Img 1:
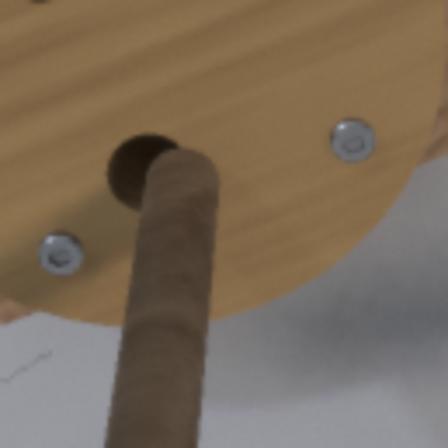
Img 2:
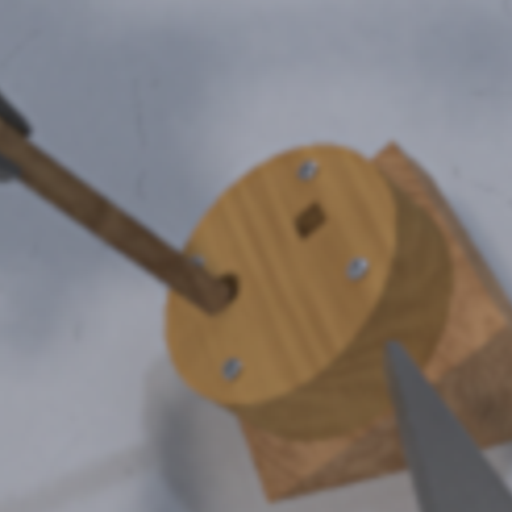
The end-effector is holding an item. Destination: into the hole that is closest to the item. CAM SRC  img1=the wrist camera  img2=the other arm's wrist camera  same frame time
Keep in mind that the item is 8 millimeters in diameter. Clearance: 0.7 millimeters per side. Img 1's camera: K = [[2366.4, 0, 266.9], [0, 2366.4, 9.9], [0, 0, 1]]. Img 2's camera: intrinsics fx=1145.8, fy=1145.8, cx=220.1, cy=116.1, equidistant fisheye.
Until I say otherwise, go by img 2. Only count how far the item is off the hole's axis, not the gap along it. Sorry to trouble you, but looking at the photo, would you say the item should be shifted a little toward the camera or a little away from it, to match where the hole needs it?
away
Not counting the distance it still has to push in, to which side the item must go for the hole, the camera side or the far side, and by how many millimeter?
To the far side, 2.5 mm.
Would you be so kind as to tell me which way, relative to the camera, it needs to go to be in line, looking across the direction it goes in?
Away from the camera
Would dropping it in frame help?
No
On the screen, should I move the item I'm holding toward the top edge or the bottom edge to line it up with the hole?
top
